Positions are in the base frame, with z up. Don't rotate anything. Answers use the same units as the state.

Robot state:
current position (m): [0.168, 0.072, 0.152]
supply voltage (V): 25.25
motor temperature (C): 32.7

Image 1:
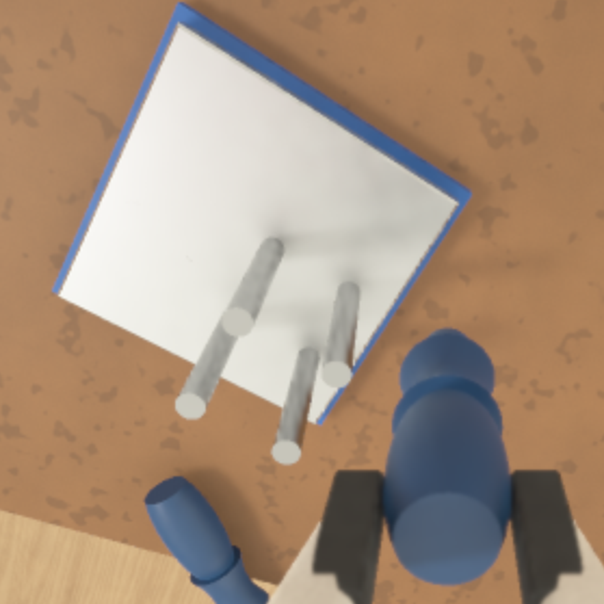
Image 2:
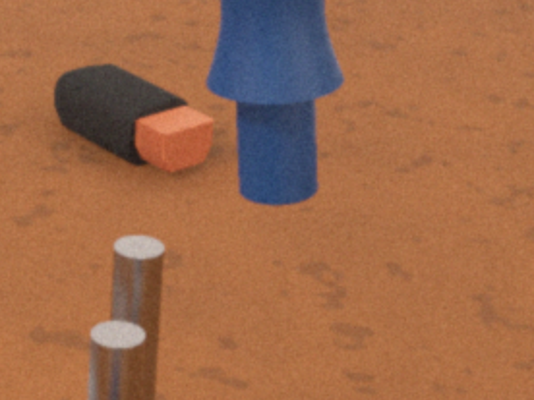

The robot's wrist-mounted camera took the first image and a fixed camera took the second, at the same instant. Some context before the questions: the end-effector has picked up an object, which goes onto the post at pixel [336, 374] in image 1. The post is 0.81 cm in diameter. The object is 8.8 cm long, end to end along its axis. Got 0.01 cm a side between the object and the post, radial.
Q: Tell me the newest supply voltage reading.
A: 25.25 V
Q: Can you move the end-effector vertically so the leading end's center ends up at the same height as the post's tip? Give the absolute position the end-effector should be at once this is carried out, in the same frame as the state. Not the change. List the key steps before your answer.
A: Now at [0.168, 0.072, 0.152]
Move by [0.000, 0.000, -0.002]
x: 0.168 + 0.000 = 0.168
y: 0.072 + 0.000 = 0.072
z: 0.152 - 0.002 = 0.150
So: [0.168, 0.072, 0.150]
